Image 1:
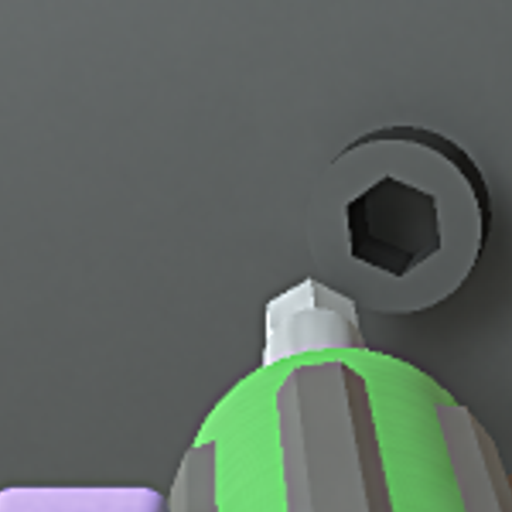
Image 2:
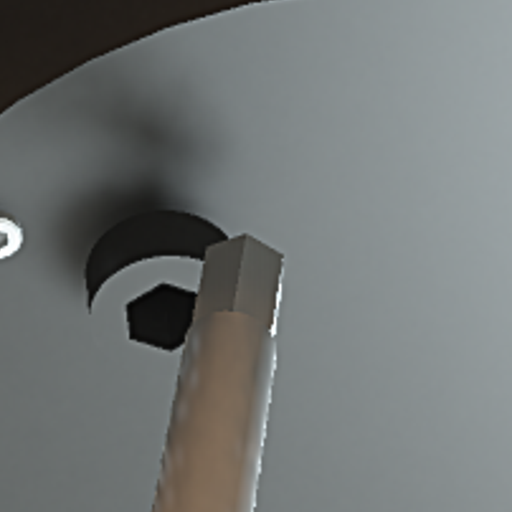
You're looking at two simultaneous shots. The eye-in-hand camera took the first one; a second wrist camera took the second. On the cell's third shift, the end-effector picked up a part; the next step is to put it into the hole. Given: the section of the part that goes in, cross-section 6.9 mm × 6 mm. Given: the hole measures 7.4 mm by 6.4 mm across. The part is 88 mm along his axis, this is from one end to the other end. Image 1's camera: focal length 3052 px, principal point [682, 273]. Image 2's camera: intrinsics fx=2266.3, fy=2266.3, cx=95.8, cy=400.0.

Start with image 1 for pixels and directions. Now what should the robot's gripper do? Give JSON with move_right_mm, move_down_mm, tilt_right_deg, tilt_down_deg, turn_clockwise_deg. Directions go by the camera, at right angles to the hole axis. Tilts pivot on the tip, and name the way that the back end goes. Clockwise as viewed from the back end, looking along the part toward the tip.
{"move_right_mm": 5.7, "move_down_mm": -6.8, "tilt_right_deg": -11, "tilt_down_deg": -1, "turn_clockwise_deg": -7}
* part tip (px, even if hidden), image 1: [310, 324]
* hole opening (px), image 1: [393, 226]
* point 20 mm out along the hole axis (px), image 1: [350, 282]
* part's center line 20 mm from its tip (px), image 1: [321, 393]
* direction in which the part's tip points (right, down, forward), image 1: [-0.15, -0.21, 0.97]
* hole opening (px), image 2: [167, 317]
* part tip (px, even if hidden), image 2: [244, 265]
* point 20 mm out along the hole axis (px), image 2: [185, 491]
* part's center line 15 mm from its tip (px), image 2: [223, 390]
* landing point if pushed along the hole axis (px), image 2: [242, 249]
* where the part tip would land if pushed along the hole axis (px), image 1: [315, 318]

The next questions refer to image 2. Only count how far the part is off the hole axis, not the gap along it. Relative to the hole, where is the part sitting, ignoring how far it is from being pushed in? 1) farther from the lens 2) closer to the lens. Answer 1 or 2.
2
